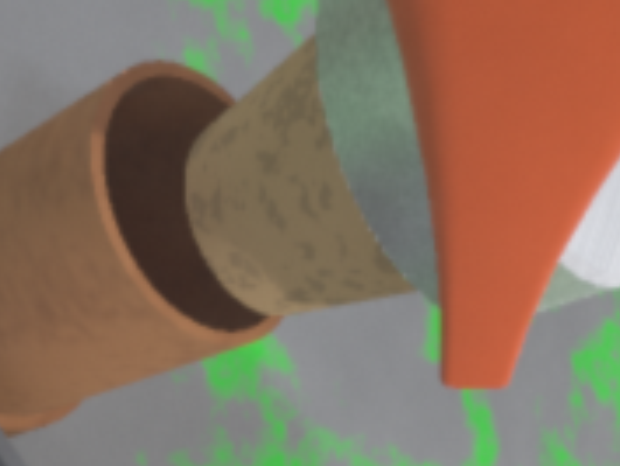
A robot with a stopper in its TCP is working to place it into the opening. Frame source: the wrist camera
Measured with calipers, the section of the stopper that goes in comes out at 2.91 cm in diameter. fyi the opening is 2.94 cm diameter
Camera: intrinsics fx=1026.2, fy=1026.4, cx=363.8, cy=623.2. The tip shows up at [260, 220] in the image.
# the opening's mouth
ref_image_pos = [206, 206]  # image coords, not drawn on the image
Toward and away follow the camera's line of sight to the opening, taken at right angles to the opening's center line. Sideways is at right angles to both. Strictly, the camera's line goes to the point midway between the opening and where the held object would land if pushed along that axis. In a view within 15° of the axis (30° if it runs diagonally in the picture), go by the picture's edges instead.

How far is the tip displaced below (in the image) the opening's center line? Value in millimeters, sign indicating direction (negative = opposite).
+3.8
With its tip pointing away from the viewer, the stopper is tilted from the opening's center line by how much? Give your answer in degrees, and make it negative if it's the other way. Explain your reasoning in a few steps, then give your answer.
Tip at [260, 220]
20 mm back along its center line: [384, 160]
If it were straight, that would be at [388, 164]
The difference has a component of 3.2 px toward the viewer
At about 4.97 px/mm, that's 3.2 / 4.97 = 0.6 mm
Its rear end leans asin(0.6 / 20) = 2° that way, so its tip points away from the viewer
Answer: +2
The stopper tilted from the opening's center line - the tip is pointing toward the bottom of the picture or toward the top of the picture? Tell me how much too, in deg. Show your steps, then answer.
Tip at [260, 220]
20 mm back along its center line: [384, 160]
If it were straight, that would be at [388, 164]
The difference has a component of 5.0 px toward the top of the picture
At about 9.79 px/mm, that's 5.0 / 9.79 = 0.5 mm
Its rear end leans asin(0.5 / 20) = 1° that way, so its tip points toward the bottom of the picture
Answer: down, 1 degree
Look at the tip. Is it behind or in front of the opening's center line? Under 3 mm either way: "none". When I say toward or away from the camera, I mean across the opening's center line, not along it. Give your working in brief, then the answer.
Tip at [260, 220], opening at [206, 206]
Gap along the axis ≈ 1.5 mm
Pushed straight in, it lands at [252, 223]
Its miss has a component of 35.1 px away from the viewer
Scale that way ≈ 5.42 px/mm
Offset = 35.1 / 5.42 = 6.5 mm
Answer: behind
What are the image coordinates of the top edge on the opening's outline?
[149, 77]
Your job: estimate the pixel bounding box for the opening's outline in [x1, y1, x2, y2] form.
[103, 76, 291, 332]
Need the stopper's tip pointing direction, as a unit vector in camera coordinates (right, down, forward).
[-0.75, 0.06, 0.66]
